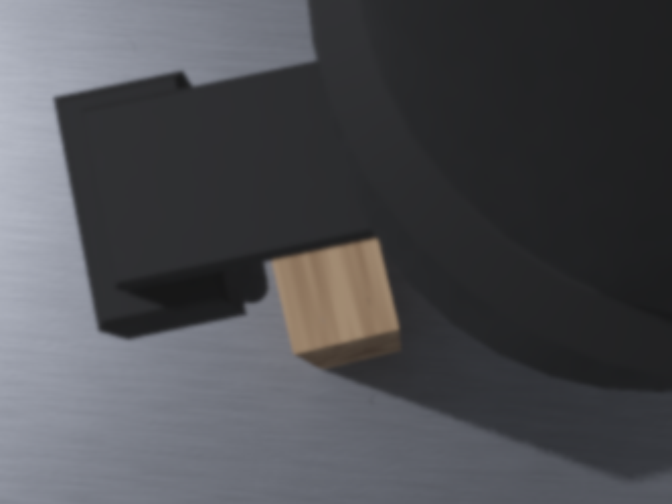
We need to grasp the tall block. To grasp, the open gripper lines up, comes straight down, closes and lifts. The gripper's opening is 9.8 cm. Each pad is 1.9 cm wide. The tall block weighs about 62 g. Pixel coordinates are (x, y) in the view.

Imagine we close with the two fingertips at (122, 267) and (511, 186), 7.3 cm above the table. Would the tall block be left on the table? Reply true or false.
false
